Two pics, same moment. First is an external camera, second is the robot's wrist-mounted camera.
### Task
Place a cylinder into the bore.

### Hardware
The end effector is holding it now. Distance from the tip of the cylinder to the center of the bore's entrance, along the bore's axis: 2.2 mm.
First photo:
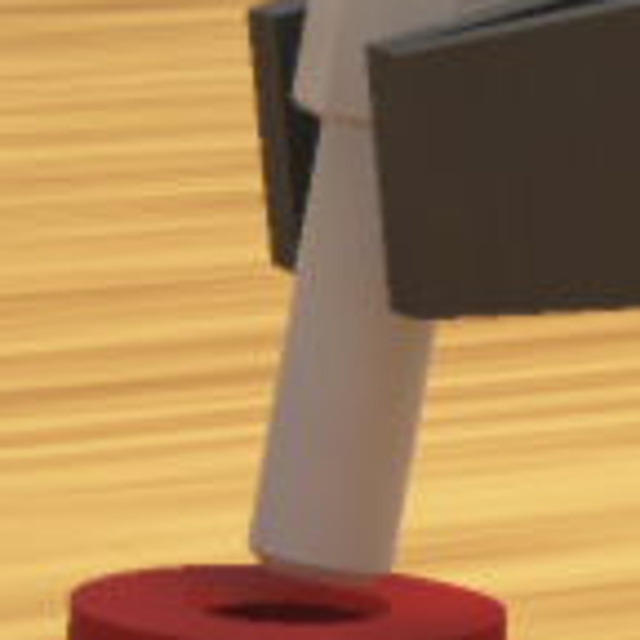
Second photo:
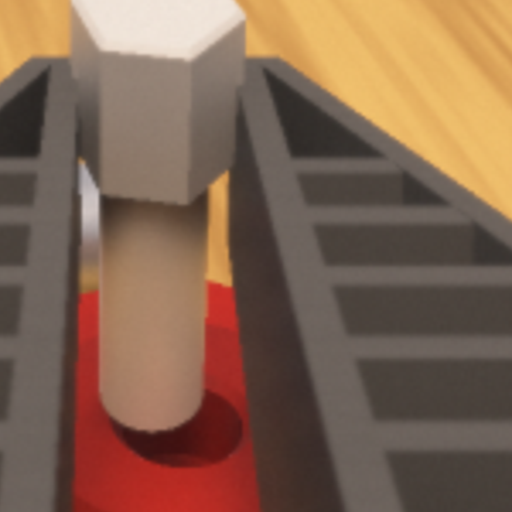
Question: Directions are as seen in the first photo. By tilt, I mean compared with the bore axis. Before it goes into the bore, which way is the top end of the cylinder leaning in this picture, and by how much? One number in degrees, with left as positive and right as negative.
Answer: -8°
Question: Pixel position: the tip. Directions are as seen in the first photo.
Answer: [316, 573]
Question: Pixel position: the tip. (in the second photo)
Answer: [151, 398]
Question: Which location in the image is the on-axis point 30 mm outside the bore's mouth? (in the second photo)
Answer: [196, 98]
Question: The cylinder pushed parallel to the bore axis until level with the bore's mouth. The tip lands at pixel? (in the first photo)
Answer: [315, 612]
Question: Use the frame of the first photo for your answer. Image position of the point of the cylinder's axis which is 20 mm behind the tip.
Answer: [379, 225]
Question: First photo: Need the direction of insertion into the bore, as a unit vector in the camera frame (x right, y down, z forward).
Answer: [-0.03, 0.99, 0.16]
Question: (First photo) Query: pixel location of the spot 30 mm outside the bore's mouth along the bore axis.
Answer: [306, 78]
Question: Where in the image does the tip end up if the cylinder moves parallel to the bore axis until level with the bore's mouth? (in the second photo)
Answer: [150, 420]
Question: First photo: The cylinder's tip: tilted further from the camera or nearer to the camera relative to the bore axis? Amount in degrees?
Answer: 3 deg nearer
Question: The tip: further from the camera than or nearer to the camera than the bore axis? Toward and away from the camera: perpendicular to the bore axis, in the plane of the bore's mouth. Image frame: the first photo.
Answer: Nearer
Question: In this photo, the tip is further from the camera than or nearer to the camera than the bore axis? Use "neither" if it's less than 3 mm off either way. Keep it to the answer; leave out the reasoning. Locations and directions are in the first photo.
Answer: neither
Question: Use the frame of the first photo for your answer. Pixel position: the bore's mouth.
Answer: [287, 603]
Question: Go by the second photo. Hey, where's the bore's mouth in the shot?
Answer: [181, 416]
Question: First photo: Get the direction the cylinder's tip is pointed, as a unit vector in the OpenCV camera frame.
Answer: [-0.17, 0.98, 0.12]
